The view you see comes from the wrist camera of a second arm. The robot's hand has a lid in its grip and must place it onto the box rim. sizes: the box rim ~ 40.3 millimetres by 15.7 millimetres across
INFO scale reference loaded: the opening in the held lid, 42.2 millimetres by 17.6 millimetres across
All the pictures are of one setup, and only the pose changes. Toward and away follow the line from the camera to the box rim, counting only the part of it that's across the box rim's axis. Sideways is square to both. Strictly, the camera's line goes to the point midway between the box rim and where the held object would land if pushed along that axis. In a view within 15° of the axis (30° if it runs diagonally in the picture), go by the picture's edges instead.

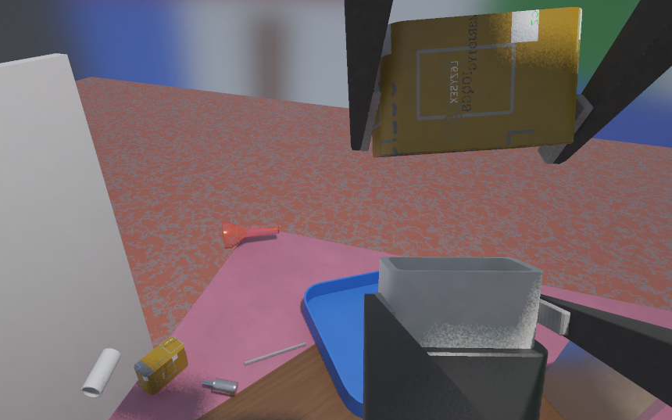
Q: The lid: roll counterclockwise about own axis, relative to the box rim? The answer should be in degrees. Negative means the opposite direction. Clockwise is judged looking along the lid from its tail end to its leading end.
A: 0
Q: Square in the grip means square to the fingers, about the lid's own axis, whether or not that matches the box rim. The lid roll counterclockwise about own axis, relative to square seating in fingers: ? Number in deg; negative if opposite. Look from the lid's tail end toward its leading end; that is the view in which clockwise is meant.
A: 0
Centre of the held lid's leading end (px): (464, 151)

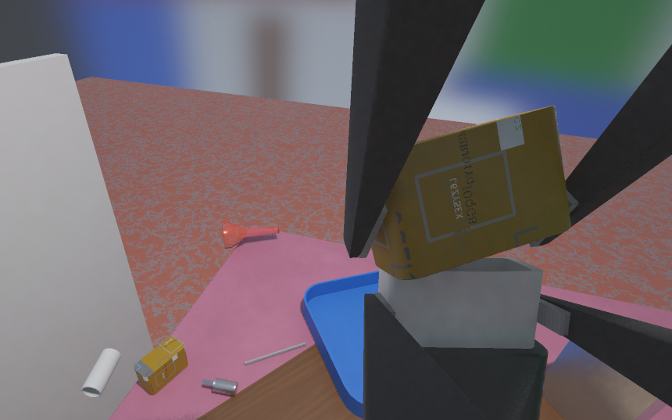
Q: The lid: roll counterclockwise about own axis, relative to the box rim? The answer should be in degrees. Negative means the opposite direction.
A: +11
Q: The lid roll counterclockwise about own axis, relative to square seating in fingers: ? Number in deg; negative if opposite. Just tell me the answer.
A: -5
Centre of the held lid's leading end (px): (467, 246)

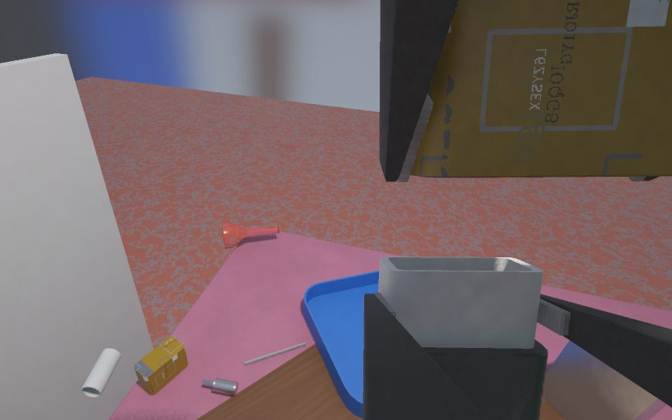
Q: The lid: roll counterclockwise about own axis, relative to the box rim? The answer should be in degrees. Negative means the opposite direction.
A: 0
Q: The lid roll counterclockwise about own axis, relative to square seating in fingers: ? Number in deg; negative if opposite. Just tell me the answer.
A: -4
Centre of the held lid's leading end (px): (529, 174)

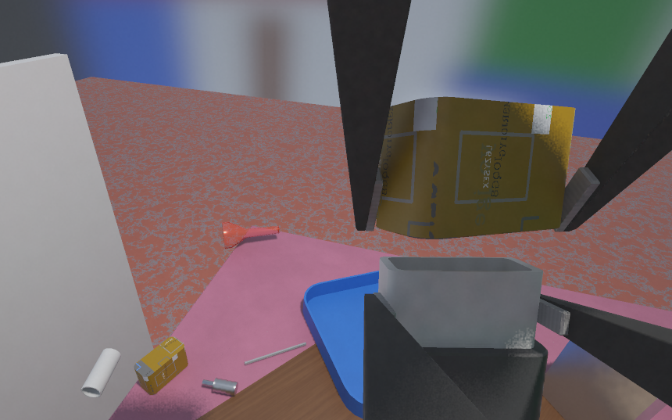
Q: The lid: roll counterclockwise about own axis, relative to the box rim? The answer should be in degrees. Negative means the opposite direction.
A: +23
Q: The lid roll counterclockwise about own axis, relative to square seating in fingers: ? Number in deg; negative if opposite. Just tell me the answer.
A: +23
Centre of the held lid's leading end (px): (467, 227)
